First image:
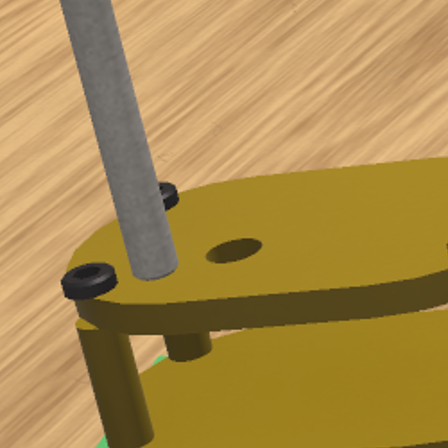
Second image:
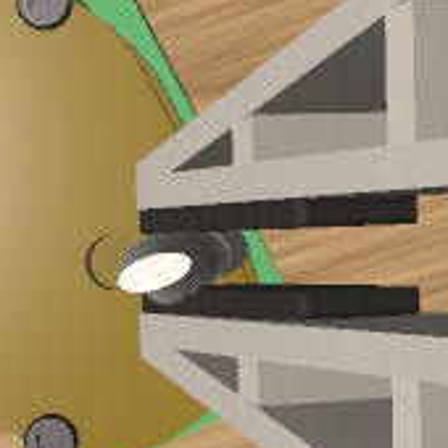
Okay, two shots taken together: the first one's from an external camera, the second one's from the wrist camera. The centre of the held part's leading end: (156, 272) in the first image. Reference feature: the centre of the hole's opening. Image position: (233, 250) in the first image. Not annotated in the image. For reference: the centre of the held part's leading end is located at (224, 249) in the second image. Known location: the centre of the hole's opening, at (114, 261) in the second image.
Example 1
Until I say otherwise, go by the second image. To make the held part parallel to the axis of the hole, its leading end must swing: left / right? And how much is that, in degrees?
0°
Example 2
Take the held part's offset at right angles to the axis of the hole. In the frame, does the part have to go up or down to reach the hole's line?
It has to go down in the frame.
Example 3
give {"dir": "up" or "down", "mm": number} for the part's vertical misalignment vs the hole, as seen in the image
{"dir": "up", "mm": 1.4}
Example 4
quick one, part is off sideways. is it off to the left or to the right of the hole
to the right
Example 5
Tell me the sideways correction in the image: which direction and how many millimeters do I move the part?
Left, 11.4 mm
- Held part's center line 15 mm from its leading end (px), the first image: (120, 133)
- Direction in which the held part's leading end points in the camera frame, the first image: [0.24, 0.89, 0.38]
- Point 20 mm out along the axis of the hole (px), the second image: (87, 266)
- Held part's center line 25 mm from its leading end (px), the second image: (206, 255)
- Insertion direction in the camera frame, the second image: [0.29, -0.07, 0.96]
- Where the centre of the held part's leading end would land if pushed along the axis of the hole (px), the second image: (226, 248)
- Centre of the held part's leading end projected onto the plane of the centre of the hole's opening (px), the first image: (163, 299)
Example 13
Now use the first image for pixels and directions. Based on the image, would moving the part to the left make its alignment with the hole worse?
Yes
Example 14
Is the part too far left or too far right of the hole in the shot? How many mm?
Left, 8.0 mm
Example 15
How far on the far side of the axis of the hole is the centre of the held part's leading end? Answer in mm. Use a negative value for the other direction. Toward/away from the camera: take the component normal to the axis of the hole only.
-8.2
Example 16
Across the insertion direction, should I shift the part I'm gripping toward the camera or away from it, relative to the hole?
I should shift it away from the camera.
